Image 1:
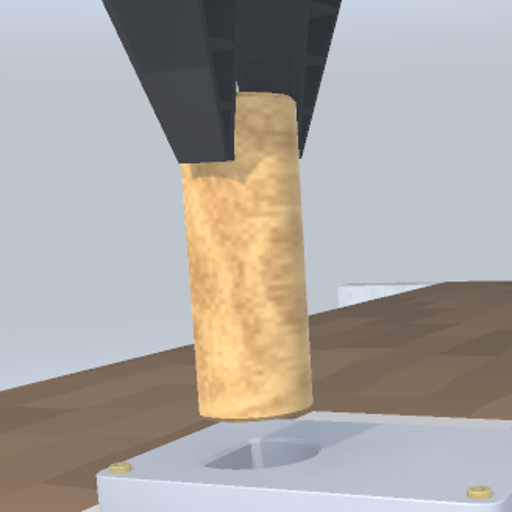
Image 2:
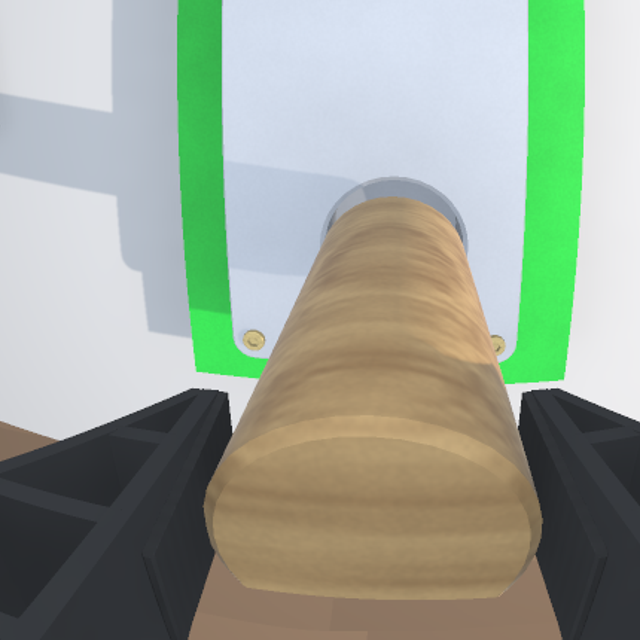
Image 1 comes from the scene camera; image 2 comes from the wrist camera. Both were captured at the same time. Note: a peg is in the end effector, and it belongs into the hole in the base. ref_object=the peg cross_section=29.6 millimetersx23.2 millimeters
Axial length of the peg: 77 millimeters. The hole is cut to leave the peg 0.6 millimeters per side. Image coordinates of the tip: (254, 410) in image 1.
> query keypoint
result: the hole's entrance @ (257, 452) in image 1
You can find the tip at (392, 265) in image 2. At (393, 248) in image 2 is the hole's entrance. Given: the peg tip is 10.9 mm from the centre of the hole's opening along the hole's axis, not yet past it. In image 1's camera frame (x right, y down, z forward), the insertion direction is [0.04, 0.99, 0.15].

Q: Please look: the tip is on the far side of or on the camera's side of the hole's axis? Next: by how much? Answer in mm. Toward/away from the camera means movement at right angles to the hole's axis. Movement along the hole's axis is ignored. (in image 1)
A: 0 mm
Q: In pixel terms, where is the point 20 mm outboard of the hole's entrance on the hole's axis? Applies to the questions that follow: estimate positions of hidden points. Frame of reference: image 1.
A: (252, 375)
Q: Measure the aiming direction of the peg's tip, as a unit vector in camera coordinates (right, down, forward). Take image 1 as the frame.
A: [0.04, 0.99, 0.15]
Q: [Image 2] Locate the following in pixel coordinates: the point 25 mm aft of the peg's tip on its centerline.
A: (388, 316)
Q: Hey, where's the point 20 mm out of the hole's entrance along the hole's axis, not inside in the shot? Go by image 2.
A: (391, 281)
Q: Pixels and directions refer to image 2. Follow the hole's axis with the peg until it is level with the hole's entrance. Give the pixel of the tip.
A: (393, 248)
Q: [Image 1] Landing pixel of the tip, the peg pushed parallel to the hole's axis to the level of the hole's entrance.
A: (257, 452)
